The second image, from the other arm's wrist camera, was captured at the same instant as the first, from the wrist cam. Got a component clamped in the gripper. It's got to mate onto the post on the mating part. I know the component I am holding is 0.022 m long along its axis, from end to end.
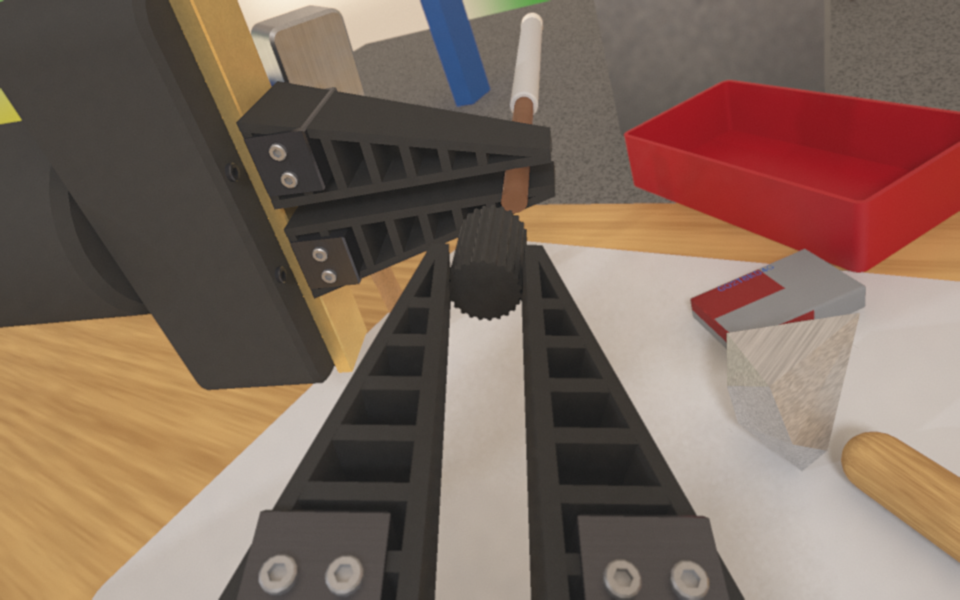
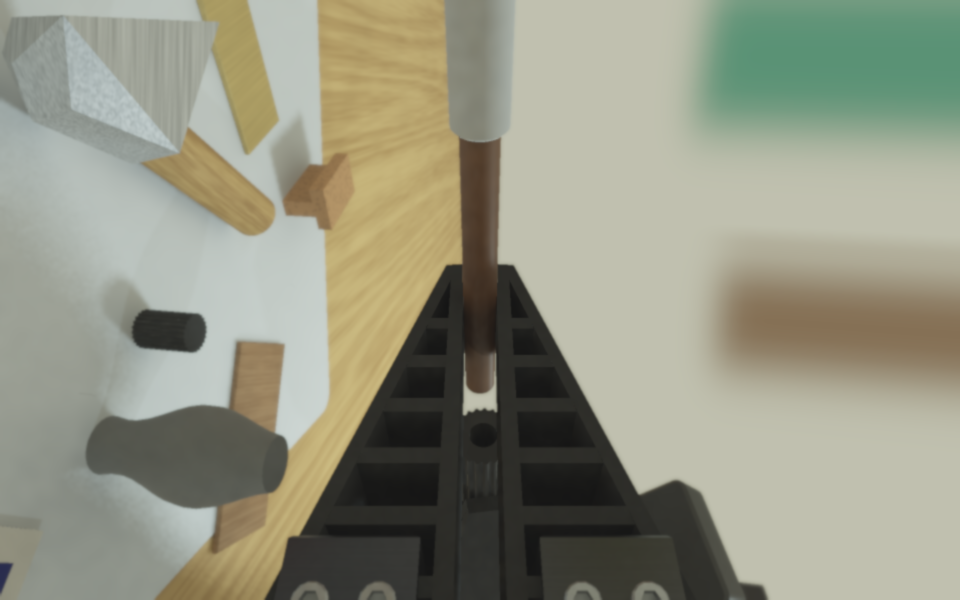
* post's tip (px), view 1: (514, 202)
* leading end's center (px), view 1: (493, 234)
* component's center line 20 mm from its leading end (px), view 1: (485, 286)
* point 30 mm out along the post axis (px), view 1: (507, 271)
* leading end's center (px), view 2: (483, 434)
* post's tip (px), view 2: (480, 382)
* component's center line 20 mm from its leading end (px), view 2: (483, 476)
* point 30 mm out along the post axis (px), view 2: (480, 450)
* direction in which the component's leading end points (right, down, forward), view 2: [0.00, -0.71, -0.71]
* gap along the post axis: 15.9 mm
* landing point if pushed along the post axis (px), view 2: (483, 396)
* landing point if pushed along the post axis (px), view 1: (498, 201)
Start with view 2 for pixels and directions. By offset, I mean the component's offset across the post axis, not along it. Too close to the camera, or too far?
Too close.
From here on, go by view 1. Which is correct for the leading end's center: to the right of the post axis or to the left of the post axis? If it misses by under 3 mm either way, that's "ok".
left
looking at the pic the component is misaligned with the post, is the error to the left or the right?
to the left
